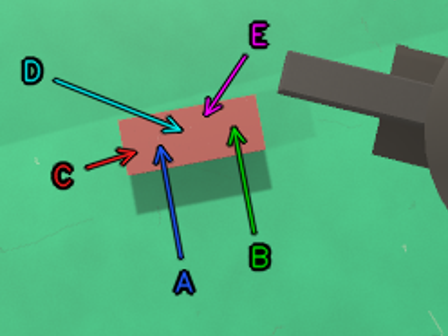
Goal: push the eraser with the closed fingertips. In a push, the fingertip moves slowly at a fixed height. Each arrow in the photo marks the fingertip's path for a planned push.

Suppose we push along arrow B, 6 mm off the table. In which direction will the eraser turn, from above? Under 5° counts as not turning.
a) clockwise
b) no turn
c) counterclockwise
c
